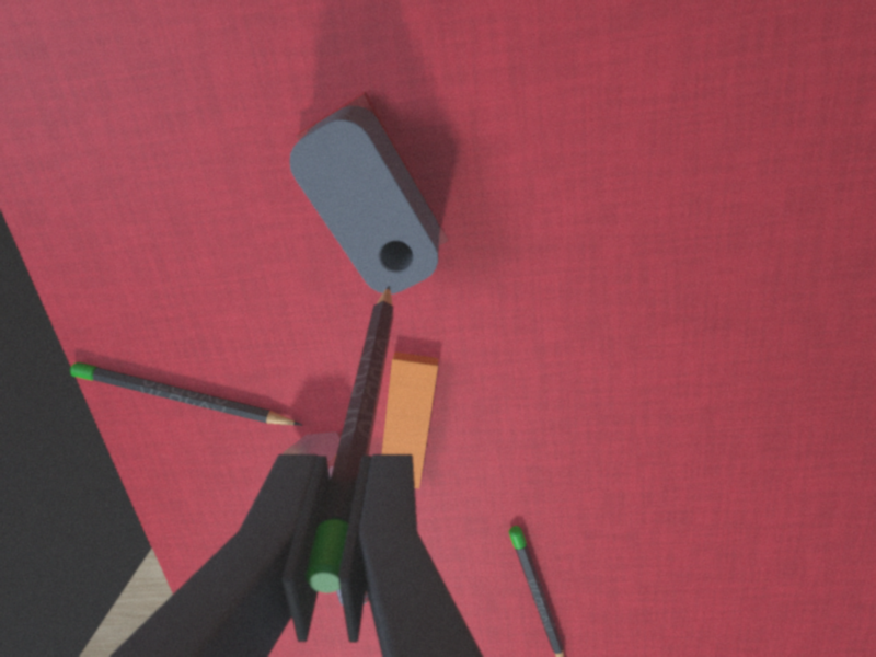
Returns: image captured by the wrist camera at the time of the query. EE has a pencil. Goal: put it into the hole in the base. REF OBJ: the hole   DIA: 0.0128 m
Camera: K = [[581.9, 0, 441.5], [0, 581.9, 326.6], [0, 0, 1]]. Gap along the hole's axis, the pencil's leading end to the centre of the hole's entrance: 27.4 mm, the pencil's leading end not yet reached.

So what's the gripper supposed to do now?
It's lined up and straight, so guide it straight in.
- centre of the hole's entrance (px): (396, 256)
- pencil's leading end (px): (388, 286)
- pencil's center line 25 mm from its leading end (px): (381, 322)
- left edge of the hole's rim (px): (380, 252)
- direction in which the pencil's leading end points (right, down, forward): [0.02, -0.50, 0.86]
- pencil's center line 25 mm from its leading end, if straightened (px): (380, 322)
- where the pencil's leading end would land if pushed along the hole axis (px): (395, 254)
